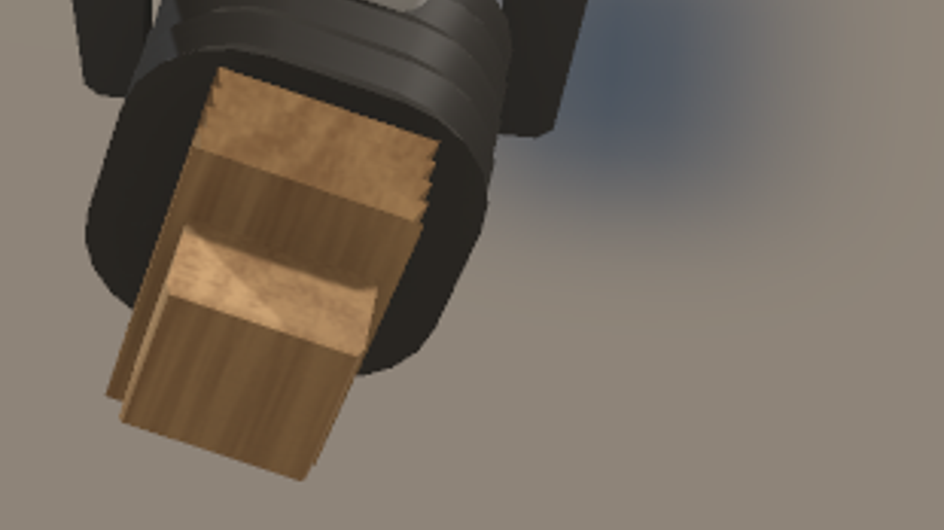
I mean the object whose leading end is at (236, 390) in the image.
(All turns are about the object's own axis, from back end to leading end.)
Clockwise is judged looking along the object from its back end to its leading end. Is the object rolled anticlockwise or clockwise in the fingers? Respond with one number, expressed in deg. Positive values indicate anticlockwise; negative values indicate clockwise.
+17

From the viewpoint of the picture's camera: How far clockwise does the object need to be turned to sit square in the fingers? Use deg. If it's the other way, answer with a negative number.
-17
